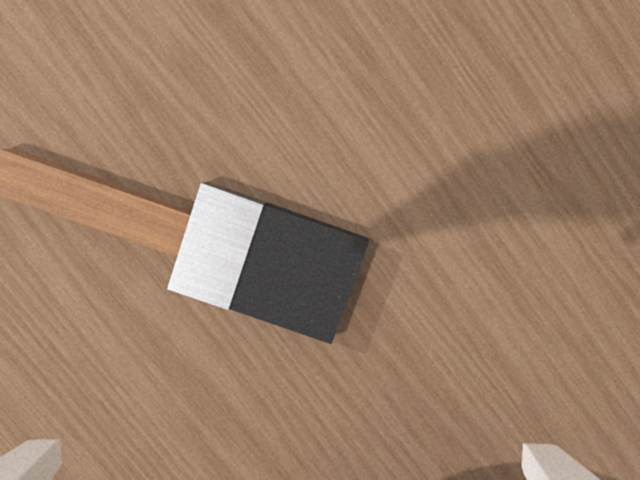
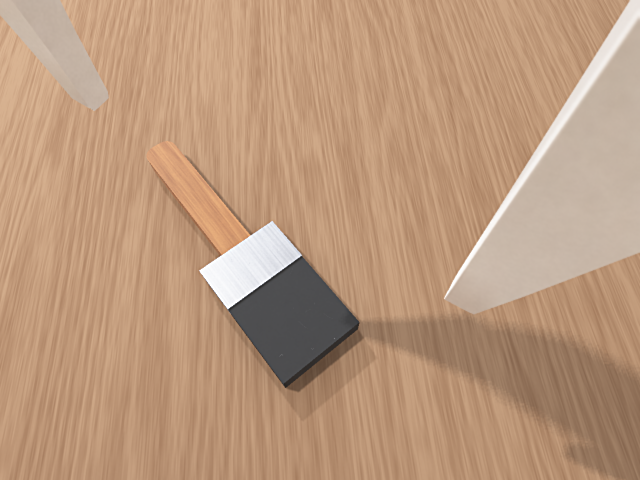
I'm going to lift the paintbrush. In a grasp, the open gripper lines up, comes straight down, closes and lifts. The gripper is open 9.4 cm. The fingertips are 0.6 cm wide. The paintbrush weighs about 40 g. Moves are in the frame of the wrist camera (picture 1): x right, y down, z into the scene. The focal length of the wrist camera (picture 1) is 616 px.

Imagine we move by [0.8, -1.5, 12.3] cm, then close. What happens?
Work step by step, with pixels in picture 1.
Open fingertips: [209, 308] and [442, 309]
Their height above the table: 1.6 cm
Way in: clear.
Between the pads: nothing. They close 0.3 cm short of it.
Answer: The fingers miss it, and close on air.
